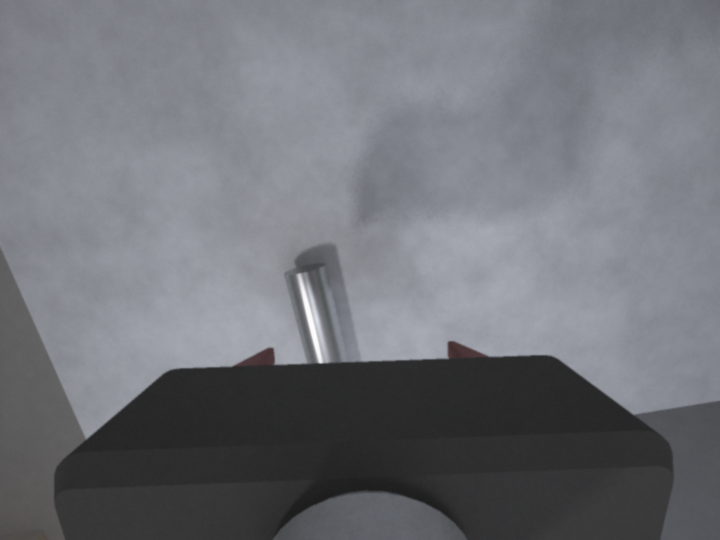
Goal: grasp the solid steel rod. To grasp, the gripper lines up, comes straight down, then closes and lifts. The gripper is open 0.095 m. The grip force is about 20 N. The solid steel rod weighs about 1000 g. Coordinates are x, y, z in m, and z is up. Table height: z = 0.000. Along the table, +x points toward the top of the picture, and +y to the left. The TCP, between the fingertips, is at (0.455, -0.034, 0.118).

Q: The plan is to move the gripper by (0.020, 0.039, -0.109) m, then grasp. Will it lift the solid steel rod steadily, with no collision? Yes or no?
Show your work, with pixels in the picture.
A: Open fingertips: (263, 274) and (368, 270)
Their height above the table: 0.009 m
Way in: clear.
The fingers overlap it by 0.028 m from their tips.
Width at the pads: 0.037 m
Once gripped, the pads press on it head-on.
Weight: about 1000 g
Center of mass: (321, 334), 0.058 m horizontally from the middle of where it's gripped
That's more twist than the pads can resist.
Answer: No

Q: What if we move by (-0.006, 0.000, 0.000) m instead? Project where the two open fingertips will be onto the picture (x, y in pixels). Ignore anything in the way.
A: (275, 365) and (446, 359)

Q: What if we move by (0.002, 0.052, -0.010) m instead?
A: (188, 344) and (352, 338)
